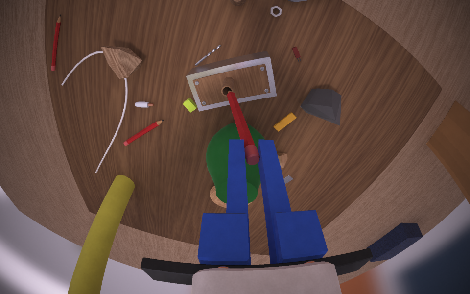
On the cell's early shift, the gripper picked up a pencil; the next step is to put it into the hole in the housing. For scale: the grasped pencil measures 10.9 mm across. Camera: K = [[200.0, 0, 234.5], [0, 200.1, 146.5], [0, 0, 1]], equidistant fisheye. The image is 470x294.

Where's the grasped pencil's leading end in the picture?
(229, 90)
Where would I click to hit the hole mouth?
(227, 91)
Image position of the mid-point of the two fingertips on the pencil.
(250, 148)
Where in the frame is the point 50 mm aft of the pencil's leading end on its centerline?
(235, 108)
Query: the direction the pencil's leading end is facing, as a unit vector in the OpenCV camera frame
[-0.16, -0.62, 0.77]
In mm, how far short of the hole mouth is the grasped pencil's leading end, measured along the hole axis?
Hard to tell at this size: roughly 0 to 21 mm. A closer look would settle it.
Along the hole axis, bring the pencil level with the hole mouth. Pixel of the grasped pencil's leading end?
(229, 88)
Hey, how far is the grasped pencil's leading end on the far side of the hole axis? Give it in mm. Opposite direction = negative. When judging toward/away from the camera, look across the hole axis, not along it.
-5
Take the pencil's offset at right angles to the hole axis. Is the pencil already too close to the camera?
Yes
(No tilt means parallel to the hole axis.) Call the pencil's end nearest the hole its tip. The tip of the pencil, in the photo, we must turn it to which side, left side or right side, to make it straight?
right
